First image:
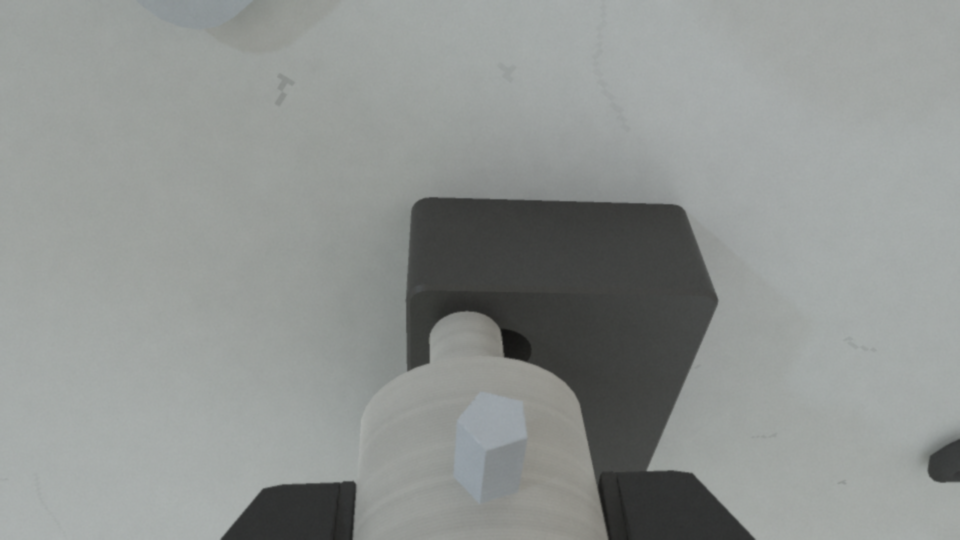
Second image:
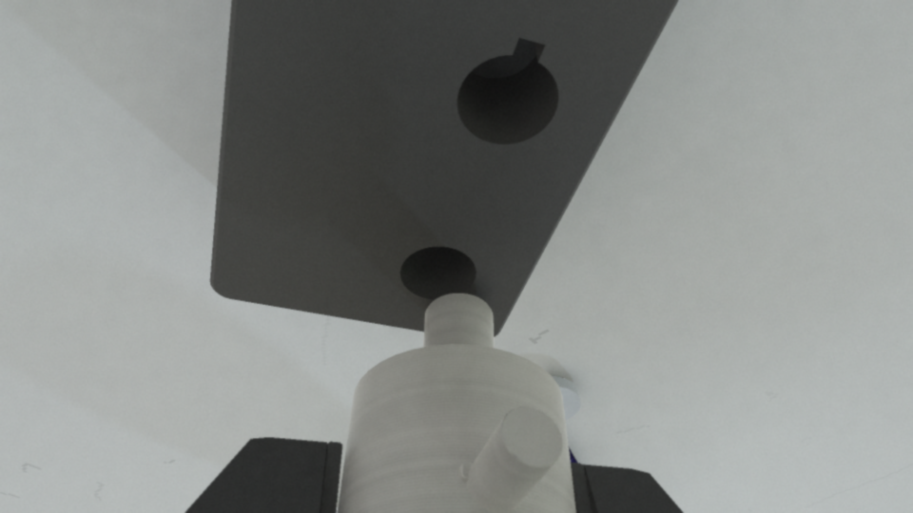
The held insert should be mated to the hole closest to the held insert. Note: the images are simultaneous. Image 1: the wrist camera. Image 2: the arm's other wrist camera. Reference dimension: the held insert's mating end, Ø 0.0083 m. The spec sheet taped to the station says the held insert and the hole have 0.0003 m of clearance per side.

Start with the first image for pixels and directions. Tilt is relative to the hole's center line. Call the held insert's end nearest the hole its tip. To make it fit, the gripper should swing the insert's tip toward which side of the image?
Right
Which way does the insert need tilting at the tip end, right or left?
Right
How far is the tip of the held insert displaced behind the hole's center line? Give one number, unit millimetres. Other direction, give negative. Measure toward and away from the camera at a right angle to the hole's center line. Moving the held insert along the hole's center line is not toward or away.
-5
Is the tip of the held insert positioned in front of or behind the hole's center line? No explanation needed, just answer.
In front
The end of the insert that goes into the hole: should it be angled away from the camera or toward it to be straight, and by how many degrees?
Toward the camera, 1.9°
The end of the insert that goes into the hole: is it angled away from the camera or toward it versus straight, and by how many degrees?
Away from the camera, 1.9°
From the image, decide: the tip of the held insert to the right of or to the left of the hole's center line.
Left
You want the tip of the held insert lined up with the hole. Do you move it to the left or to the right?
Right
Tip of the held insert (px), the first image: (465, 335)
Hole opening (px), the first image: (495, 352)
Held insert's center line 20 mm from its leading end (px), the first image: (476, 488)
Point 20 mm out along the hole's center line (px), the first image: (504, 502)
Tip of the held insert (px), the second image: (459, 314)
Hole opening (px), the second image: (438, 274)
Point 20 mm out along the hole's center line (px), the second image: (440, 420)
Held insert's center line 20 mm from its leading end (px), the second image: (457, 466)
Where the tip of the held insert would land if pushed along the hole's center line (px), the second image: (458, 305)
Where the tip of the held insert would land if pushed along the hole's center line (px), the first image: (465, 326)
